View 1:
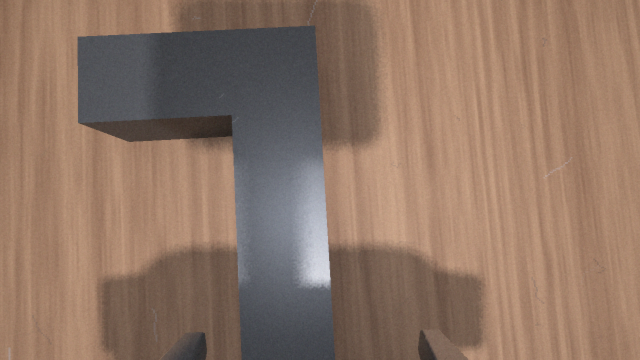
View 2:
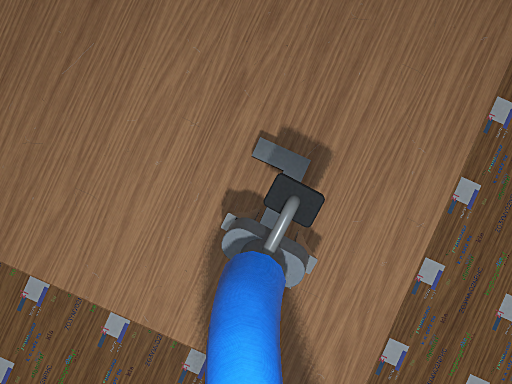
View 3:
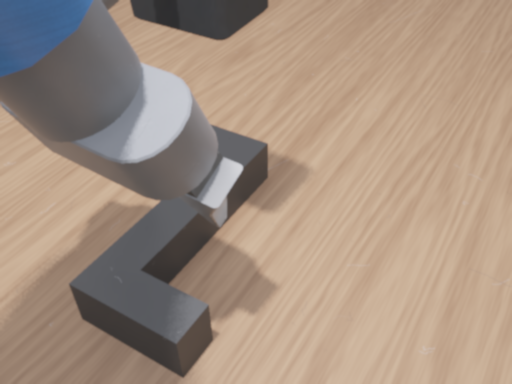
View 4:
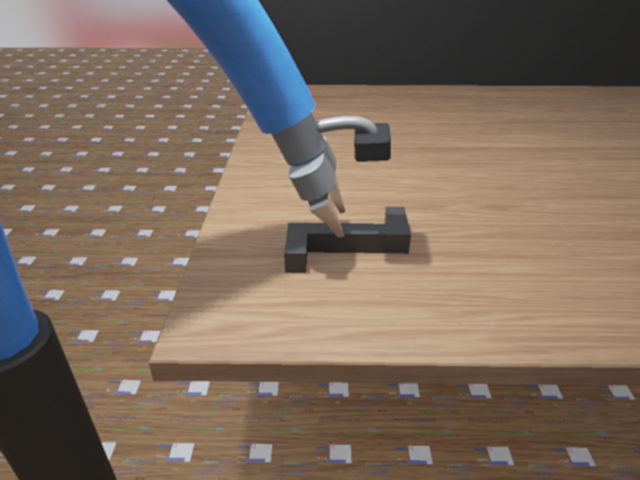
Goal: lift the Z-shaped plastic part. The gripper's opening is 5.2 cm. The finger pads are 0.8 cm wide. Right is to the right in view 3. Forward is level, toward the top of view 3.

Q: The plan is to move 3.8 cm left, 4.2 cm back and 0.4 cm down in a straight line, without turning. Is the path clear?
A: Yes.
